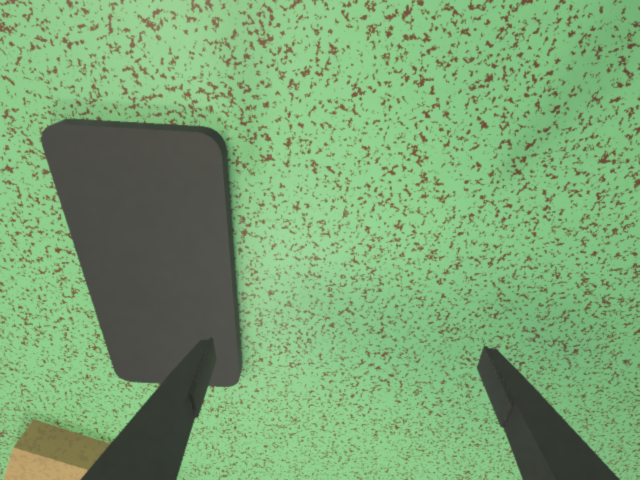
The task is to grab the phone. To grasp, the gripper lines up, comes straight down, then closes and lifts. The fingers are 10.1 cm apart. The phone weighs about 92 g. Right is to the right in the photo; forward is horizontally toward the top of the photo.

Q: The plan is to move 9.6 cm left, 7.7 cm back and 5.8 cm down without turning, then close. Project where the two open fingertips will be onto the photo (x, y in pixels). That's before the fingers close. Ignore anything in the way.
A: (102, 365) and (265, 370)

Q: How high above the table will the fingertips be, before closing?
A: 0.6 cm

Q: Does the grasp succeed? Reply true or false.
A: true
